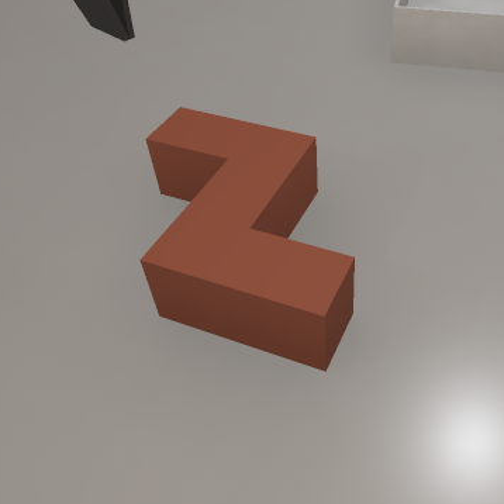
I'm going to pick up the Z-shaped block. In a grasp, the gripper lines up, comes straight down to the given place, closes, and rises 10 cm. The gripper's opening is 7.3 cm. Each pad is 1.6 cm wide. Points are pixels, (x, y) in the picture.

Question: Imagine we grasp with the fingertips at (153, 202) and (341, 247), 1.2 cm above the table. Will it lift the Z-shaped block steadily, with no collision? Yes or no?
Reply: Yes
